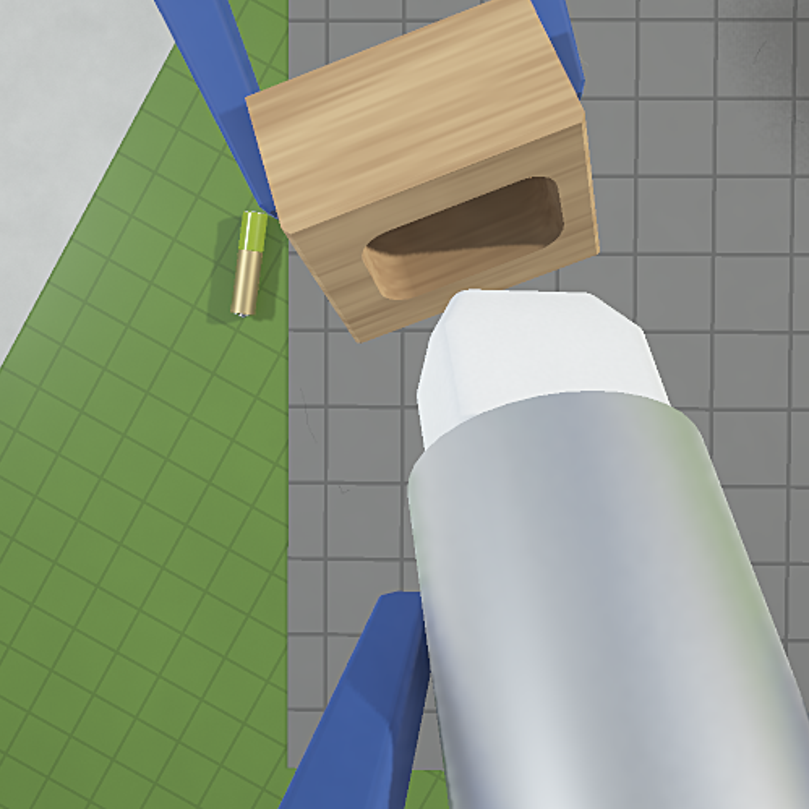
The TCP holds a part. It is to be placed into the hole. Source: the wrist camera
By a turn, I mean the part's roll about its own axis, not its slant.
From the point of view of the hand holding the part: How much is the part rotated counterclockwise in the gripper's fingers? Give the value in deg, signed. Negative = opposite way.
-18
